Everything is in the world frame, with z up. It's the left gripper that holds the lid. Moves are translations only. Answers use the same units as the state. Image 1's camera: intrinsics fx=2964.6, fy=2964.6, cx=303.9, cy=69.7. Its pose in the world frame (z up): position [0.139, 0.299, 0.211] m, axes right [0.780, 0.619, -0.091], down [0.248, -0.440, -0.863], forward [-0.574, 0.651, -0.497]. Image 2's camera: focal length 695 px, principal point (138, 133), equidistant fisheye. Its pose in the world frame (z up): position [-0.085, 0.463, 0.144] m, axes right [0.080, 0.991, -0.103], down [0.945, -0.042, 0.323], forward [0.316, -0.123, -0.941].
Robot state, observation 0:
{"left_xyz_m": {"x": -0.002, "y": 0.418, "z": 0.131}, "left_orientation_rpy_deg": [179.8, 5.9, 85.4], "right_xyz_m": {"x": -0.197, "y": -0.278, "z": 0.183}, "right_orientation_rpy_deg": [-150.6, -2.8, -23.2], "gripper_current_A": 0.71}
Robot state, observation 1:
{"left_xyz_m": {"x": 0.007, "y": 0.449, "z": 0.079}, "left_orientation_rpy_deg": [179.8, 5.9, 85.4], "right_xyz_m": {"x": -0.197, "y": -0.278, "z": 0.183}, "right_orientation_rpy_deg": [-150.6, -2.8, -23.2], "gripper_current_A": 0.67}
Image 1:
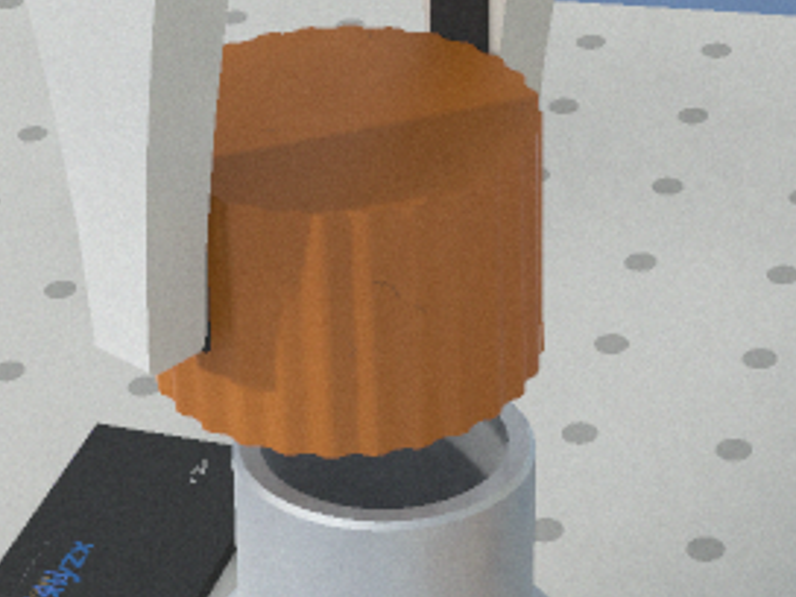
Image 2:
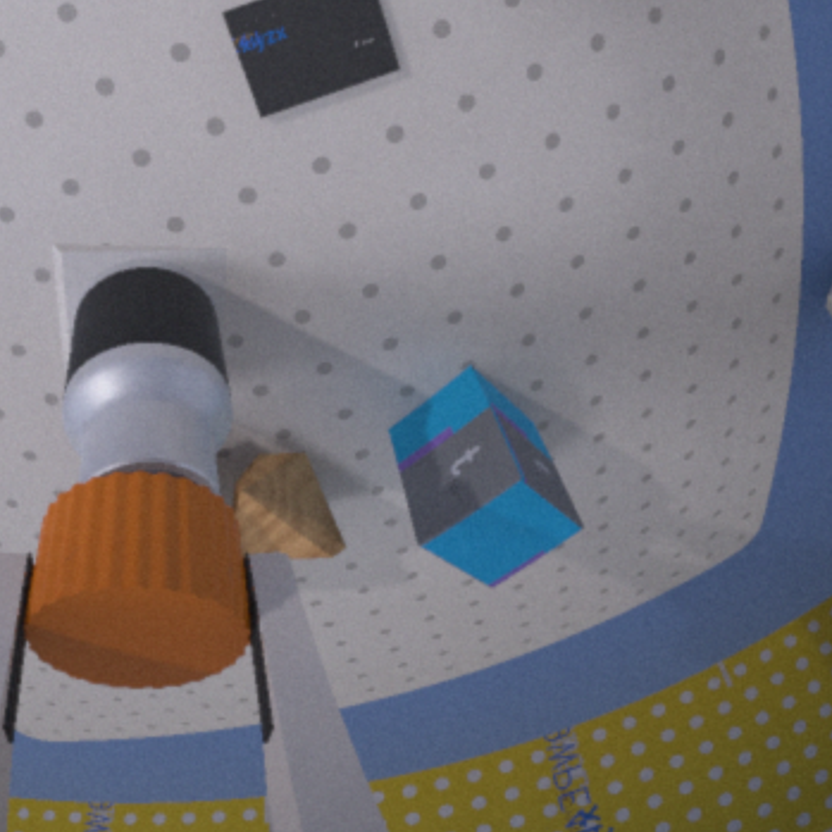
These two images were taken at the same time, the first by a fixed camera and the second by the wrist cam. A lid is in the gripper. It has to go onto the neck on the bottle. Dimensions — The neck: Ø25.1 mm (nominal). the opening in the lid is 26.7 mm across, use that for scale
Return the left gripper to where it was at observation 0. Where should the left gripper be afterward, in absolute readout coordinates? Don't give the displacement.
{"x": -0.002, "y": 0.418, "z": 0.131}

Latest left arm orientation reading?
[179.8, 5.9, 85.4]

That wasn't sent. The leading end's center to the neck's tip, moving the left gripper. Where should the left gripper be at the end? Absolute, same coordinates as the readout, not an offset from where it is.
{"x": 0.010, "y": 0.449, "z": 0.070}

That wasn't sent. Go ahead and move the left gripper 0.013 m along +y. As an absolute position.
{"x": 0.007, "y": 0.462, "z": 0.079}
